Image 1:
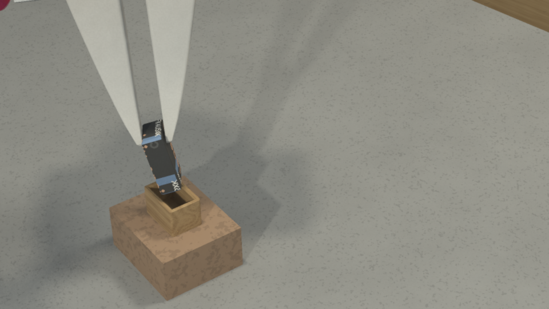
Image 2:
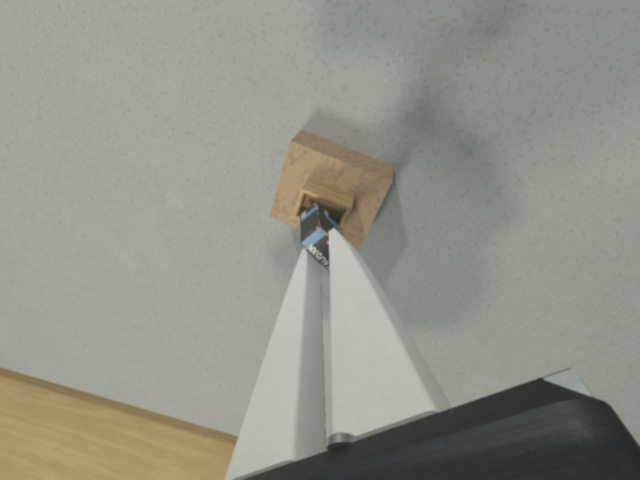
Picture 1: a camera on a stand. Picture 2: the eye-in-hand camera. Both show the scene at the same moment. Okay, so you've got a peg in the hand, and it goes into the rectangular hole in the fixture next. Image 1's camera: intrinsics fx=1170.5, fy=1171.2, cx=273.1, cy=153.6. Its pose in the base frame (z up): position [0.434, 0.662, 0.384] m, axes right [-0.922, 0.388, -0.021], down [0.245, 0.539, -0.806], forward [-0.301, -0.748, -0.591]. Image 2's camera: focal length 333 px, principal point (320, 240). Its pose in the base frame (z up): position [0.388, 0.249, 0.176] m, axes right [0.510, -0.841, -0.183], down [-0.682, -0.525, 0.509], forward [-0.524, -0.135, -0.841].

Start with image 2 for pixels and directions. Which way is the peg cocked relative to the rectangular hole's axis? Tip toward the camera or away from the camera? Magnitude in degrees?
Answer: away, 9°
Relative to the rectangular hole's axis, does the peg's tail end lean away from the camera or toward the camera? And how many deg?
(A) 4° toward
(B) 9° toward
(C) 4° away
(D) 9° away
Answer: B
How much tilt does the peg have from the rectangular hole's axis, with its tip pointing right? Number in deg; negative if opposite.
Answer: -11
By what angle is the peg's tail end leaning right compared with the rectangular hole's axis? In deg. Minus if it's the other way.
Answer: 11
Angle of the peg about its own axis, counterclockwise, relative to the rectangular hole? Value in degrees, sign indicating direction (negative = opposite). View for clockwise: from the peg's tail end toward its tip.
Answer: -30
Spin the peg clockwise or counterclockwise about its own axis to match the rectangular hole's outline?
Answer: counterclockwise
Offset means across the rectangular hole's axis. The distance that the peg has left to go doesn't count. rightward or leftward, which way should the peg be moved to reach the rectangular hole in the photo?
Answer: leftward
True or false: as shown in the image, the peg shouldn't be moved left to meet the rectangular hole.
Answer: False
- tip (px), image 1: (171, 183)
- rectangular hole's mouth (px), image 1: (171, 192)
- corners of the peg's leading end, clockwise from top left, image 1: (163, 176), (179, 171), (180, 190), (163, 194)
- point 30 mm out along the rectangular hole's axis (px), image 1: (167, 141)
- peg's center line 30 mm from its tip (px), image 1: (151, 131)
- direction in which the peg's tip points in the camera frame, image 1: [0.26, 0.82, 0.51]
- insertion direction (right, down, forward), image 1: [0.02, 0.81, 0.59]
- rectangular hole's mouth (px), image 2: (321, 213)
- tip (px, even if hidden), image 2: (321, 221)
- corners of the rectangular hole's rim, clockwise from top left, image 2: (304, 194), (346, 210), (337, 232), (296, 216)
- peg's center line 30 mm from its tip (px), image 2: (326, 251)
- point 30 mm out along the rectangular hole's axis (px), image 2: (307, 247)
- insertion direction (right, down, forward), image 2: [0.18, -0.51, 0.84]
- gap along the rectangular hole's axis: 4 mm
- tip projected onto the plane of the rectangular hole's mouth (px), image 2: (323, 216)
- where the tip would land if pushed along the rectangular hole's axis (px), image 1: (172, 190)
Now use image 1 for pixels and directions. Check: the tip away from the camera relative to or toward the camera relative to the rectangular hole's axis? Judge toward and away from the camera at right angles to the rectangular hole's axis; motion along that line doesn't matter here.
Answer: away
